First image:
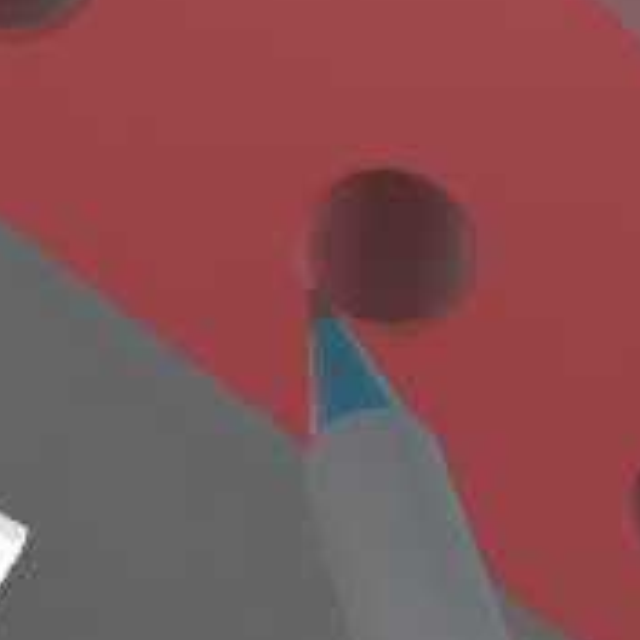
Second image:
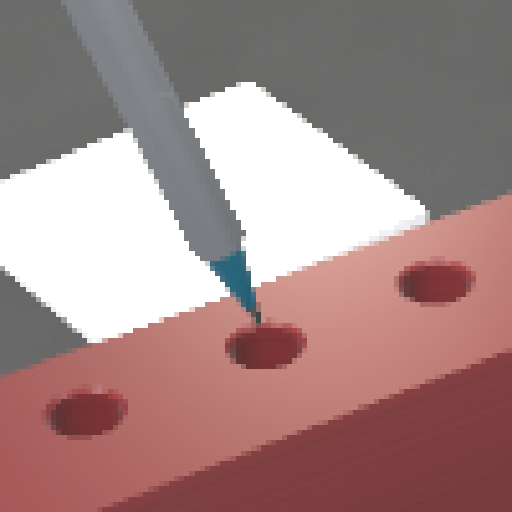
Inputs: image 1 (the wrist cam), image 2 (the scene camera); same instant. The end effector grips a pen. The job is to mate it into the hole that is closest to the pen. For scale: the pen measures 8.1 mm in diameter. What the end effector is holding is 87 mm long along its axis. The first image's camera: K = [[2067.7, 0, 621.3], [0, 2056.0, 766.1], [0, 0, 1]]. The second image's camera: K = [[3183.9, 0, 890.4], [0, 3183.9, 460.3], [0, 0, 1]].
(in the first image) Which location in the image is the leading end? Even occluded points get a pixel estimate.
(314, 294)
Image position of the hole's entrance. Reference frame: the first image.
(385, 252)
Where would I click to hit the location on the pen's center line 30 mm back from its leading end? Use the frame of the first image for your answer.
(417, 602)
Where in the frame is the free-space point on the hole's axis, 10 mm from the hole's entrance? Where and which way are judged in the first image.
(381, 318)
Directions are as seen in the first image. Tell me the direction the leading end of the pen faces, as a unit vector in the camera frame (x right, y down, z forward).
[-0.28, -0.71, 0.64]
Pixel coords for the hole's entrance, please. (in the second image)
(265, 345)
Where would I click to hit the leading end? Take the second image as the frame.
(259, 322)
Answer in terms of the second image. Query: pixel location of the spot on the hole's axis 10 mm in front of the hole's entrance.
(260, 289)
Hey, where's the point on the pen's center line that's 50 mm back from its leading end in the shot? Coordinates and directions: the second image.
(135, 77)
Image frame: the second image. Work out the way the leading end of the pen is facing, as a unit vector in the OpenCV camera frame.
[0.19, 0.64, 0.75]
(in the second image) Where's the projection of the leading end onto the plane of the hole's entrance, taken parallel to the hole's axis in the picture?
(259, 324)
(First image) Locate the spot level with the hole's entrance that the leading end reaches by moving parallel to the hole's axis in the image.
(314, 292)
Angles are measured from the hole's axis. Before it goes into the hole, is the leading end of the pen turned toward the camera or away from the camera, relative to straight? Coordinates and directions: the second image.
away
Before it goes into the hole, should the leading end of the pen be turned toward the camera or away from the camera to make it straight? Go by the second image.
toward
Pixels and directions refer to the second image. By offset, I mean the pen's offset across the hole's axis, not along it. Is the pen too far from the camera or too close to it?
Too far from the camera, by 5.3 mm.
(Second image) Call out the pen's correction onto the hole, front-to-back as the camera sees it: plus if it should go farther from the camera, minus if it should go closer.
-5.3 mm
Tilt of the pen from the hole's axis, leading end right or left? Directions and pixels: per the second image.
Right
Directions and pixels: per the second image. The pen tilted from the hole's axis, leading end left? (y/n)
No
